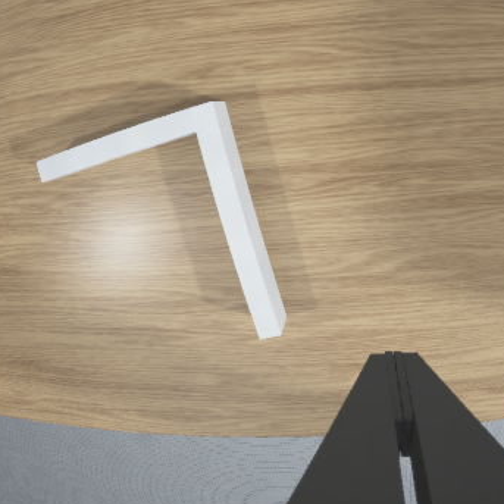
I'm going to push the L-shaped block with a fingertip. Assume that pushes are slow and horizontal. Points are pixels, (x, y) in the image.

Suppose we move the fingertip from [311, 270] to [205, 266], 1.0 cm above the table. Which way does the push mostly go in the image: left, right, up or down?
left

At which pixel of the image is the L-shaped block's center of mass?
[184, 186]

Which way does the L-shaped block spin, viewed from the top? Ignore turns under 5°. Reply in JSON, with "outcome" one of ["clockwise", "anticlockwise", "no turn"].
{"outcome": "clockwise"}
